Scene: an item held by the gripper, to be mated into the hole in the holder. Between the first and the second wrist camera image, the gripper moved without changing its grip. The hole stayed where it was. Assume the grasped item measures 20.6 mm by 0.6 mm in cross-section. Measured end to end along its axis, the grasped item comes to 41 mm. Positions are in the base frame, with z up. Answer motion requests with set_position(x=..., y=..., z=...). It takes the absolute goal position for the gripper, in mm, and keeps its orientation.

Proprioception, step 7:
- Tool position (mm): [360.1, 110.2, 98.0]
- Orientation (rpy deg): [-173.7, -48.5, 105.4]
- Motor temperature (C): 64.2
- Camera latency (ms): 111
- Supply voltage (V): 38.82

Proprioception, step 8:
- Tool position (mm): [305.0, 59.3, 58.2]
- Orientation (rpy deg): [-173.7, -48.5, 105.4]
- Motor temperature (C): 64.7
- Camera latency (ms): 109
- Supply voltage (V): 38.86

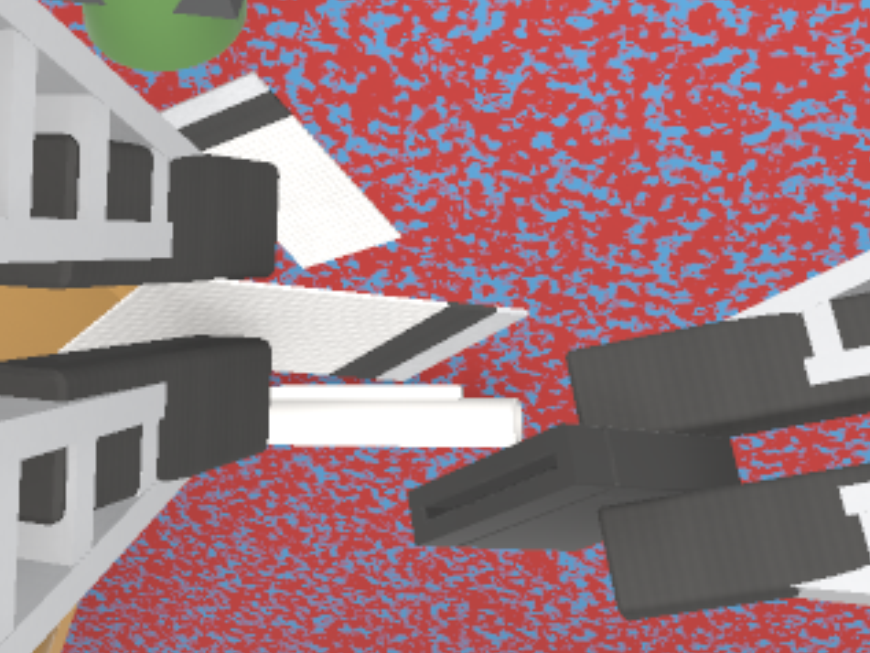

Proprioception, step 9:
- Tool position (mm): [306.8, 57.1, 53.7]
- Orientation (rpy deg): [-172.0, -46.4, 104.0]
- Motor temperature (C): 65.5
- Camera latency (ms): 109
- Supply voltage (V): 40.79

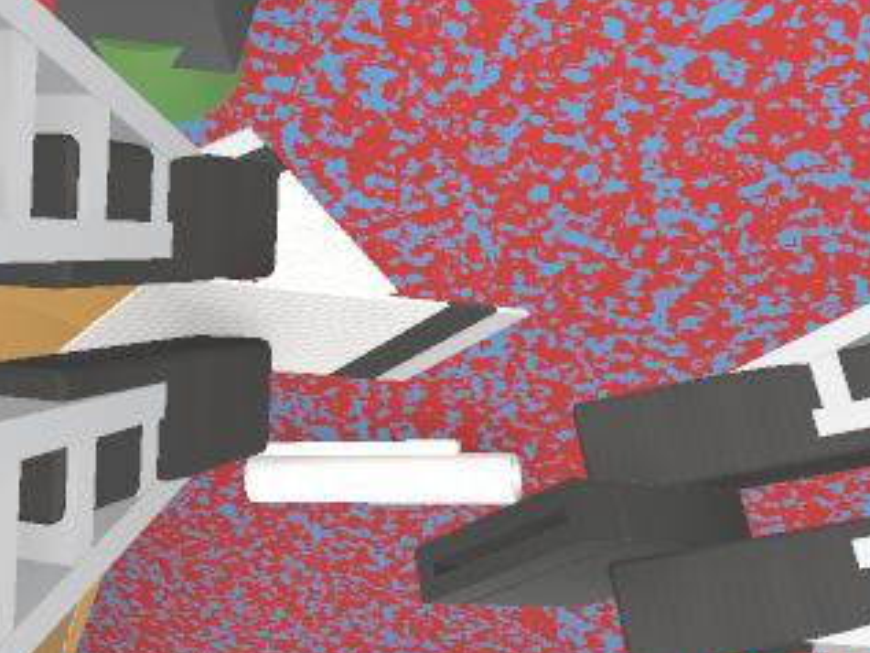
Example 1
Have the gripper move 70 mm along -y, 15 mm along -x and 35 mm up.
set_position(x=291.8, y=-12.9, z=88.7)
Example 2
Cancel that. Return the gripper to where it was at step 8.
set_position(x=305.0, y=59.3, z=58.2)
